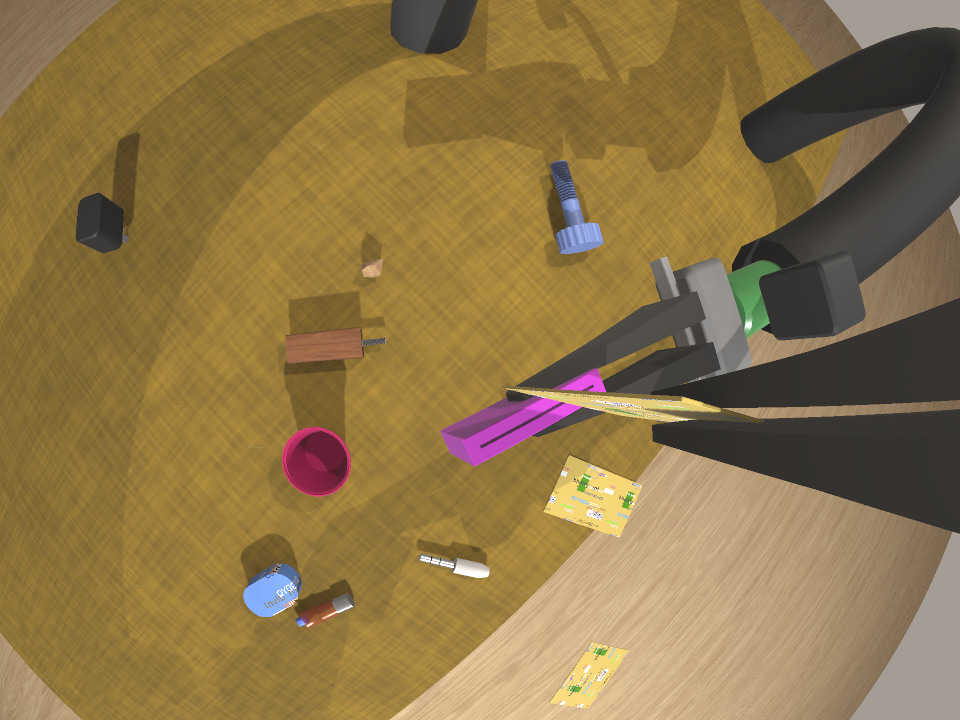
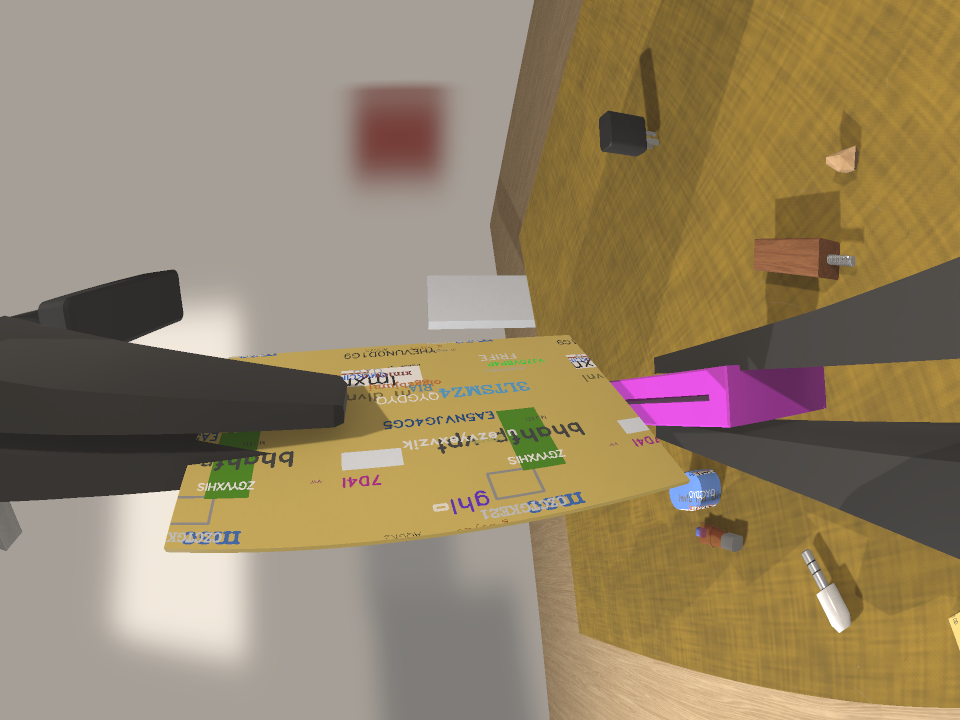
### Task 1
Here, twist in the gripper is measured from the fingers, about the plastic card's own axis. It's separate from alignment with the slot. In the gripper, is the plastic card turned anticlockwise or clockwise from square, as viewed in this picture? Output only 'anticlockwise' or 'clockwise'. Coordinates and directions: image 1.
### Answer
clockwise
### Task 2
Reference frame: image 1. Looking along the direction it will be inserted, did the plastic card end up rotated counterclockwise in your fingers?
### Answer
No
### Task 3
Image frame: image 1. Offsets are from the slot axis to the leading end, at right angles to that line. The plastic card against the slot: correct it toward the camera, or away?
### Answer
toward the camera
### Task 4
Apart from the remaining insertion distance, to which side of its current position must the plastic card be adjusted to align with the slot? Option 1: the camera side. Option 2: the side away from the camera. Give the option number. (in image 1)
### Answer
1
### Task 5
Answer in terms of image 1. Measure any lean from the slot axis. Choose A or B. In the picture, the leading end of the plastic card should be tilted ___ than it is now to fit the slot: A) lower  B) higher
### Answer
A
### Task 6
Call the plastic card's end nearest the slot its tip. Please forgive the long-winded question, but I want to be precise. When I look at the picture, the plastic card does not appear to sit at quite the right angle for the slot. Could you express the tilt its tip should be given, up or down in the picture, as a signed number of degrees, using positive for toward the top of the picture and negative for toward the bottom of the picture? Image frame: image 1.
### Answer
-2°
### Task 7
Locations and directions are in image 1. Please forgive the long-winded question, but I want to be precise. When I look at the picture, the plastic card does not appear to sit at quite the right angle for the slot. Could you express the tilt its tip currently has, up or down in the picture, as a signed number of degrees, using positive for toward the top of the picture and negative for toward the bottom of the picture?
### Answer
+2°
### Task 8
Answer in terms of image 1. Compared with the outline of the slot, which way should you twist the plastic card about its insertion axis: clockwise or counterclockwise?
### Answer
Twist it counterclockwise.
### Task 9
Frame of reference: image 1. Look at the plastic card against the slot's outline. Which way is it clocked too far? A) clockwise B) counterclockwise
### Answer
A
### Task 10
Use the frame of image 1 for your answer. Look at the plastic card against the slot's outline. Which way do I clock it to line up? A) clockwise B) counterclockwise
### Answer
B
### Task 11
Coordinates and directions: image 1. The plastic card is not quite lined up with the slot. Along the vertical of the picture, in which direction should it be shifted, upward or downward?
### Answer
Downward
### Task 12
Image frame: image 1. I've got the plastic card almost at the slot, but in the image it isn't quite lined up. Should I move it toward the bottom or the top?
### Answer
bottom
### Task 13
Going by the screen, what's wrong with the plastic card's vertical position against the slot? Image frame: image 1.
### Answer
It's high
